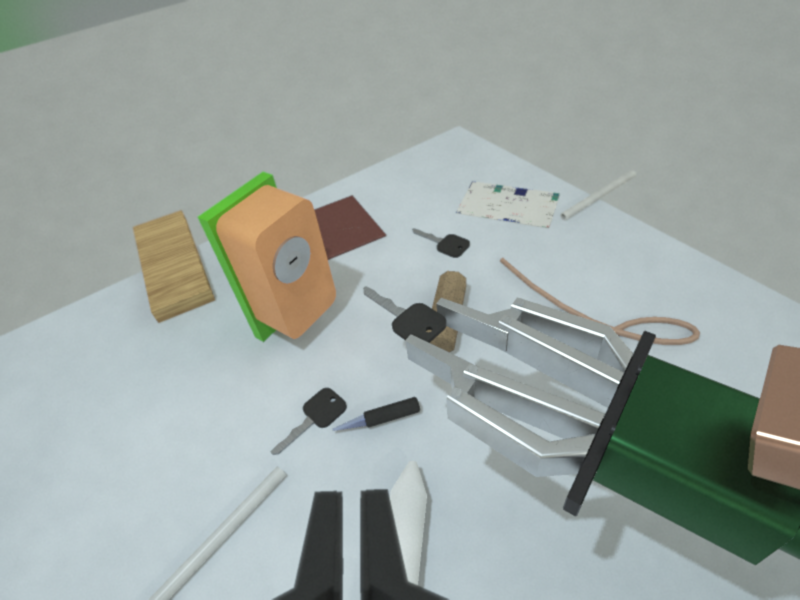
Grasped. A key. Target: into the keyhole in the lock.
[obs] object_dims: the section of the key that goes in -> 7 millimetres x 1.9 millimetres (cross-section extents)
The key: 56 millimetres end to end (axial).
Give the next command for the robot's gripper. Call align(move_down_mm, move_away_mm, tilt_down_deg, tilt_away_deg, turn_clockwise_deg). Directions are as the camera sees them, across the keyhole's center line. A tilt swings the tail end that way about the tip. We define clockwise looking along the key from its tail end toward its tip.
align(2.3, 0.0, -8, 6, 0)

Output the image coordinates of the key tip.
[364, 288]

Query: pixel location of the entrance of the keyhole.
[293, 260]

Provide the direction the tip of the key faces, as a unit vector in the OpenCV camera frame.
[-0.71, -0.46, 0.54]

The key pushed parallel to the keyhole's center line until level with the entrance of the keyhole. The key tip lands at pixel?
[294, 257]
